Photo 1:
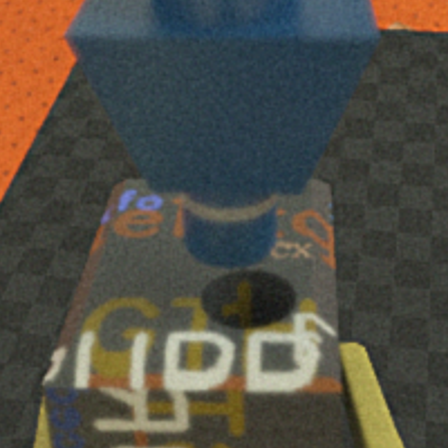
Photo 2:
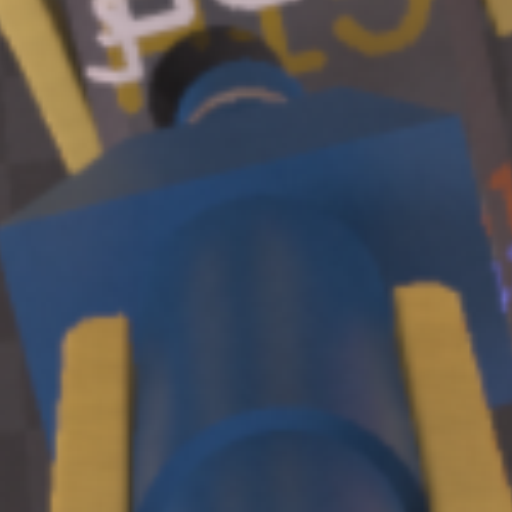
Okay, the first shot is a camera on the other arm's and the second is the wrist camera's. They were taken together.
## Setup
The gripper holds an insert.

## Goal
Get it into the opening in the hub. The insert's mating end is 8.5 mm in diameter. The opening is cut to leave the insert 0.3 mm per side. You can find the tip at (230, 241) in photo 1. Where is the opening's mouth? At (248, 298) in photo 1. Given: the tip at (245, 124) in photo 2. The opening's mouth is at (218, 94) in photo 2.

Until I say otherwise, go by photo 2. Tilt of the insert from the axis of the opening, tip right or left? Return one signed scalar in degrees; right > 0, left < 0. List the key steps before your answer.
Tip at (245, 124)
30 mm back along its center line: (268, 386)
If it were straight, that would be at (291, 383)
The difference has a component of 23.4 px left
At about 21.18 px/mm, that's 23.4 / 21.18 = 1.1 mm
Its rear end leans asin(1.1 / 30) = 2° that way, so its tip points right
So: 2
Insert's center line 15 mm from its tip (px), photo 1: (227, 92)
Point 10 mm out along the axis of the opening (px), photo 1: (243, 204)
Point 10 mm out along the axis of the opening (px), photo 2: (229, 160)
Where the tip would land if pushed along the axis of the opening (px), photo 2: (238, 83)
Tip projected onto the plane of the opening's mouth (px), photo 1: (233, 300)
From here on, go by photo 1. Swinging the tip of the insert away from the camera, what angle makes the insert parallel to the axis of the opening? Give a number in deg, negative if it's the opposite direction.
0
